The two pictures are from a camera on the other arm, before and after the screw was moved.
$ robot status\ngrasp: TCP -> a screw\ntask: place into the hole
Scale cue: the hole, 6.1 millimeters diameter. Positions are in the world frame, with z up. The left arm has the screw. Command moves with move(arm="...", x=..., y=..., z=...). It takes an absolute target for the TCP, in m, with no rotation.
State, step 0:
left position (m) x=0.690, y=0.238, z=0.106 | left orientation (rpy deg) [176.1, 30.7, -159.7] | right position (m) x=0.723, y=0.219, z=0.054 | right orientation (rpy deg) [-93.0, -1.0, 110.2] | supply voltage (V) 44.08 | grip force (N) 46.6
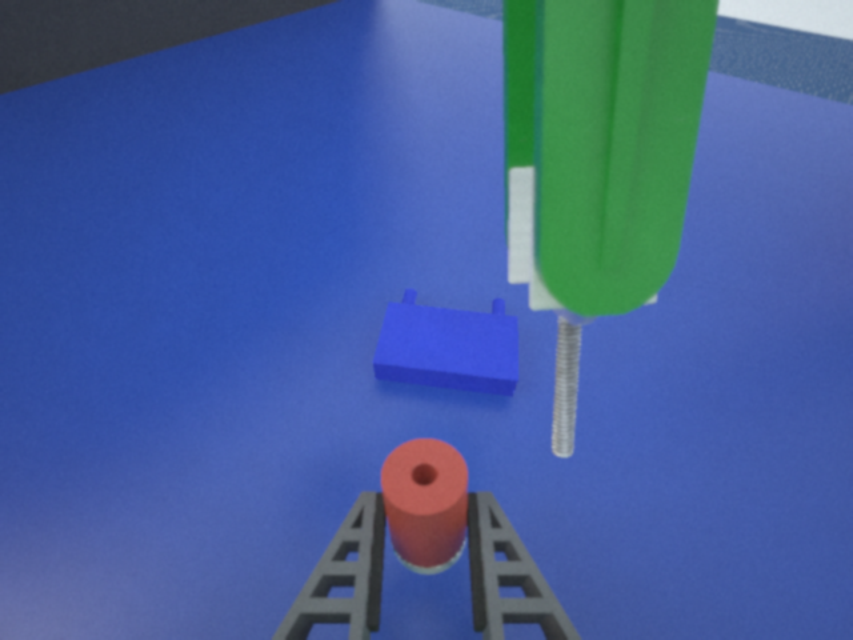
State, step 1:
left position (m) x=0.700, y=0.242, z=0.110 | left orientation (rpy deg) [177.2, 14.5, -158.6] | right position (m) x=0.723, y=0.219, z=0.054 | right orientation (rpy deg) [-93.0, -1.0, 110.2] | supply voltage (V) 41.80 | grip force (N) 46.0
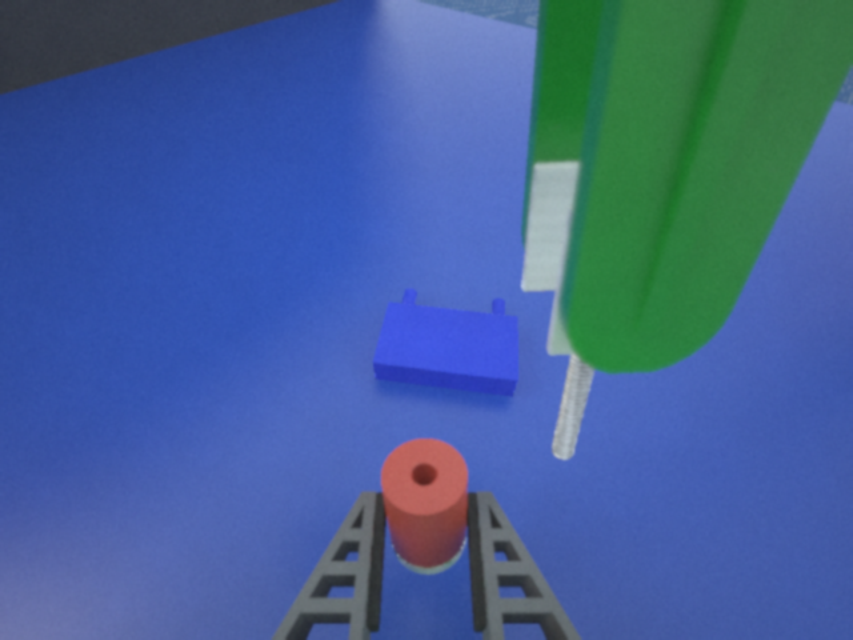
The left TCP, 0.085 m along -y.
move(arm="left", x=0.700, y=0.157, z=0.110)
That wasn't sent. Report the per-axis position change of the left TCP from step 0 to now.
x=0.010, y=0.004, z=0.004
